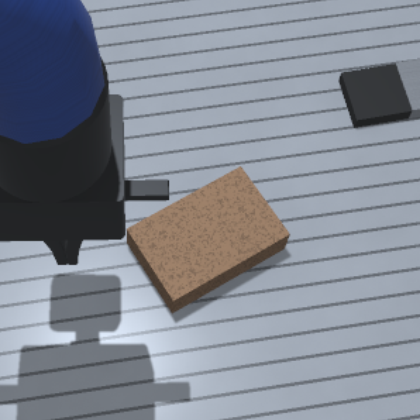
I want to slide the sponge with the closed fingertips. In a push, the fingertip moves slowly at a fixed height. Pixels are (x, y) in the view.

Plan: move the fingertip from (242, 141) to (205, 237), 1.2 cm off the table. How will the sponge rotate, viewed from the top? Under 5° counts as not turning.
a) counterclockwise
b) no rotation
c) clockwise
c
